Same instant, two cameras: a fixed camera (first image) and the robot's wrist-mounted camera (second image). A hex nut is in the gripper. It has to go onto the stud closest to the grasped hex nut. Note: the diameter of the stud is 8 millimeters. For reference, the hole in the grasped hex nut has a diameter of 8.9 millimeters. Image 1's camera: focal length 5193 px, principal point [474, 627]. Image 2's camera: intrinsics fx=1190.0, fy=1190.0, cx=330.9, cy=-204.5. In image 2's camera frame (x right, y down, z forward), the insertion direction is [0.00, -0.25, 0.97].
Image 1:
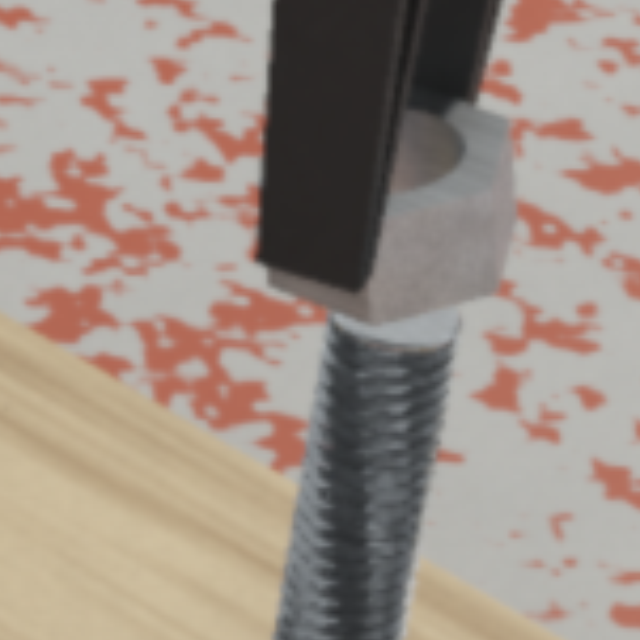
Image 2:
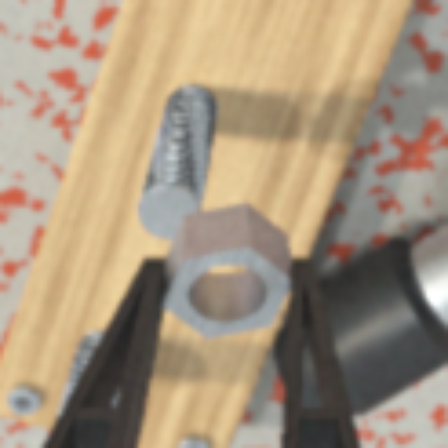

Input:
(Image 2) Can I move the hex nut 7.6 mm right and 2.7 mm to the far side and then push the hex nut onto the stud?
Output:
Not yet. That move goes the wrong way. Tilt the hex nut's rear end 7° left and 10° to the near side, pivoting on its leading end. Shift the hex nut 7.6 mm left and 2.7 mm to the far side. Then guide it straight on.
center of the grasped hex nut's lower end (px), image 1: [393, 256]
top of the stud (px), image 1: [396, 309]
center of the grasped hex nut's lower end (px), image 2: [227, 246]
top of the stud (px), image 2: [168, 214]
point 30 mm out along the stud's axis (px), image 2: [128, 394]
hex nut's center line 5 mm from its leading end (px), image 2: [227, 281]
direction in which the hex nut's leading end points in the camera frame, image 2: [-0.09, -0.44, 0.89]
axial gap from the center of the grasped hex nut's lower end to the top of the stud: 8.2 mm
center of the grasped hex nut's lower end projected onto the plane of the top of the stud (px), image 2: [232, 205]
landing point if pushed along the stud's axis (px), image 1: [372, 380]
